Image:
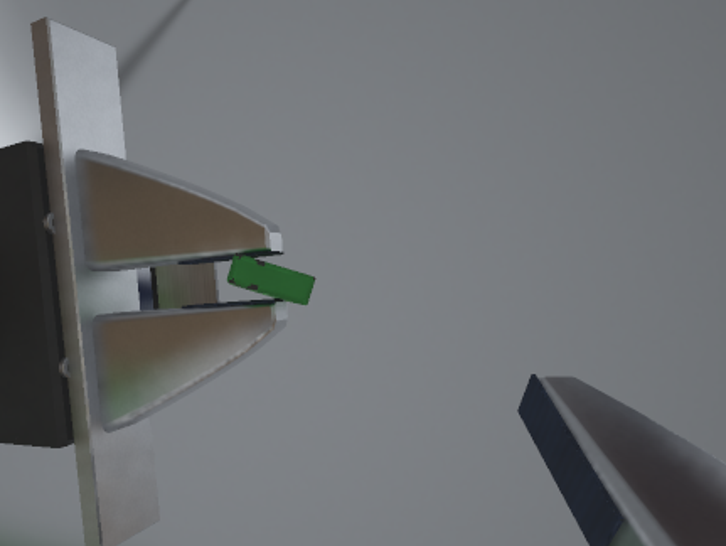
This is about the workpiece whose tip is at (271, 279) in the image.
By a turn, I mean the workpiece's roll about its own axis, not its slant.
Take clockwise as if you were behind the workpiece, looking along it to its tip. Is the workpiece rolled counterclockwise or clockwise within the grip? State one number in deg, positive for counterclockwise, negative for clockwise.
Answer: 22
